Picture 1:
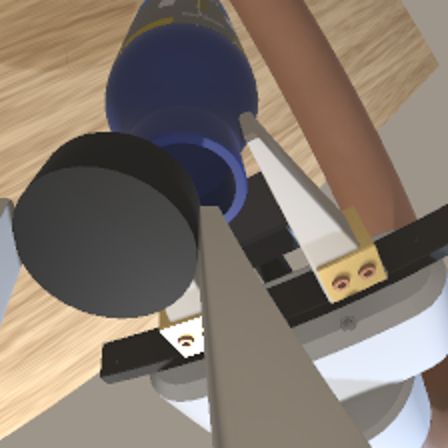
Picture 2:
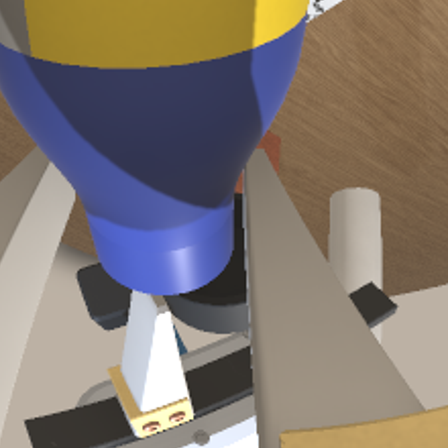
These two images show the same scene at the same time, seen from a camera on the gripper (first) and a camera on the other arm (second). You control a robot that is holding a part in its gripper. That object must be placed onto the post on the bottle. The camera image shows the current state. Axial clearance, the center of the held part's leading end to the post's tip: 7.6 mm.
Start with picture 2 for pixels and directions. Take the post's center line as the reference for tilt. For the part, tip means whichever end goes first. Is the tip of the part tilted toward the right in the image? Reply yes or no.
no
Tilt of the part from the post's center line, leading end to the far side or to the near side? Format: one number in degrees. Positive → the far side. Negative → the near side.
-5
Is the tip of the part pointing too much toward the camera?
Yes
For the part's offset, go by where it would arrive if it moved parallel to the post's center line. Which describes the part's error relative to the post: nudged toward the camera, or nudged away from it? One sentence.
It's nudged away from the camera.
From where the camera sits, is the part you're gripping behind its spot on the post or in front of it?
Behind
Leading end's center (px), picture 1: x=117, y=207
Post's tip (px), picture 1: x=182, y=190
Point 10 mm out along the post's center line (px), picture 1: x=183, y=221
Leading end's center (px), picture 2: x=219, y=243
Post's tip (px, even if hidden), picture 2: x=164, y=241
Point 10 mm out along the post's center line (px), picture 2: x=168, y=272
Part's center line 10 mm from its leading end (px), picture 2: x=222, y=268
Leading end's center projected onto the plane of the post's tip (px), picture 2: x=218, y=219
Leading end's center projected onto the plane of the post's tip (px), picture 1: x=121, y=185
